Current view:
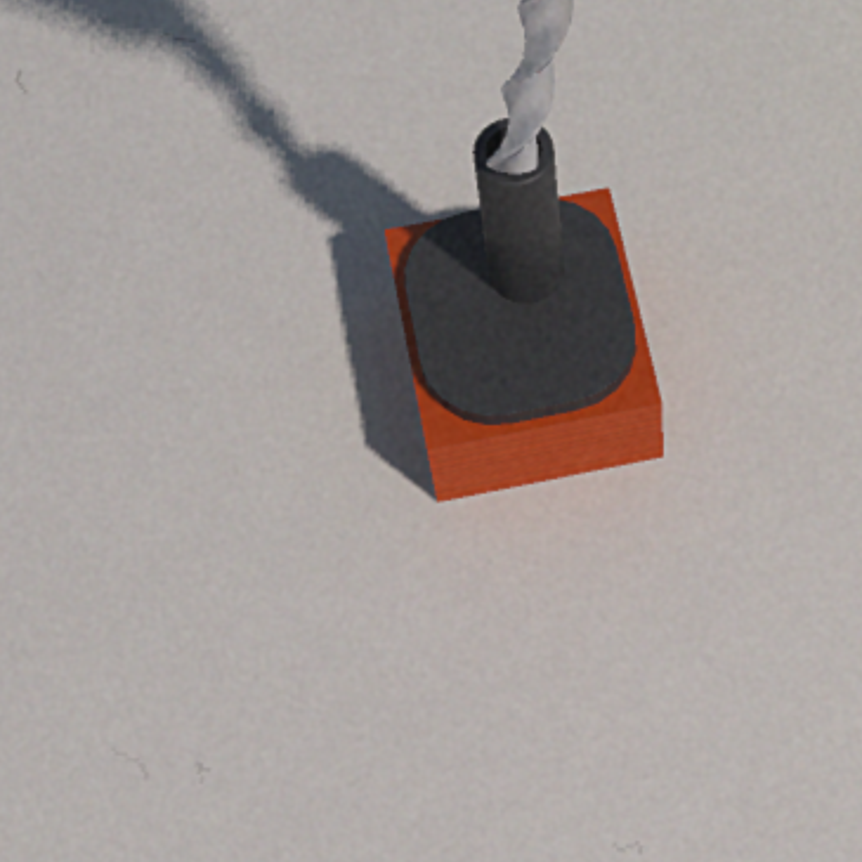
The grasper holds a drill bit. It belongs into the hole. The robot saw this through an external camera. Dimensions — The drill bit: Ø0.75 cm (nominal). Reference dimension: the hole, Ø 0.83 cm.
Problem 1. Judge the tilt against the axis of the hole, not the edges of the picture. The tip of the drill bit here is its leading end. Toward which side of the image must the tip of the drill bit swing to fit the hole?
Right
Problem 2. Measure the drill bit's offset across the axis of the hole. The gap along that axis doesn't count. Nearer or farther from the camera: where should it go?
farther
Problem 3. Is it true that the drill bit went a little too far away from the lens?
No
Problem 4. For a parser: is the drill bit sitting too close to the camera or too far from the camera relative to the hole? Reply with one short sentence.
It is too close to the camera.
